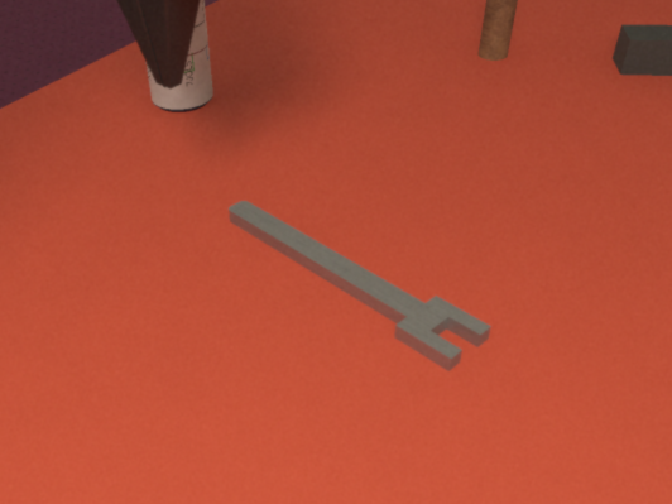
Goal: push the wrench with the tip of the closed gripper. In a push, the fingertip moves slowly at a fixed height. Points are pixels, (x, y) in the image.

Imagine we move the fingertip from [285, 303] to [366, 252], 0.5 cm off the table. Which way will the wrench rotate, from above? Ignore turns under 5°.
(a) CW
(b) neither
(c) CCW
a
